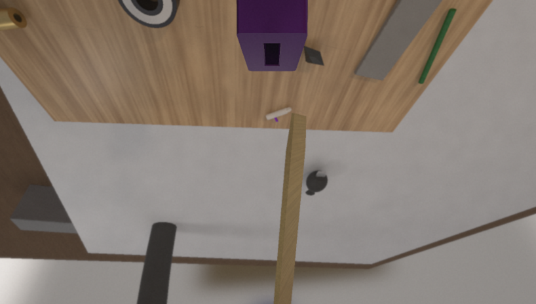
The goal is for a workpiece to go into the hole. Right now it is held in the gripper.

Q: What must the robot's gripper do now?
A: Tilt the workpiece's rear end 4.4 deg right and 3.9 deg to the near side, pivoting on its tip. Twist it 19.9 deg clockwise, as seen from its rear end. Move the workpiece 7 mm left and 12 mm to the far side. Then guide it straight in.
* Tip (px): (299, 114)
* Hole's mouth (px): (272, 56)
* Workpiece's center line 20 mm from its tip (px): (292, 198)
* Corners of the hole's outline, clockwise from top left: (263, 43), (280, 43), (278, 65), (265, 65)
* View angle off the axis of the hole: 71.1 deg
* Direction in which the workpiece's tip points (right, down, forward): [0.07, -0.99, -0.14]
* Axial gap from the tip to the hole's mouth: 17 mm
